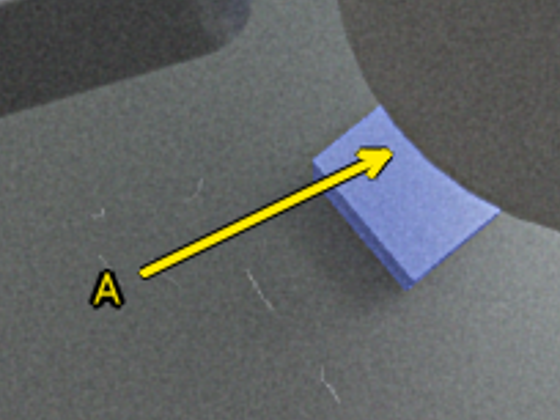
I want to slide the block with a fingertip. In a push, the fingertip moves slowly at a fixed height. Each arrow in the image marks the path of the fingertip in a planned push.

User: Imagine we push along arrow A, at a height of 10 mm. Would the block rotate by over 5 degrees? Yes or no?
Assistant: Yes
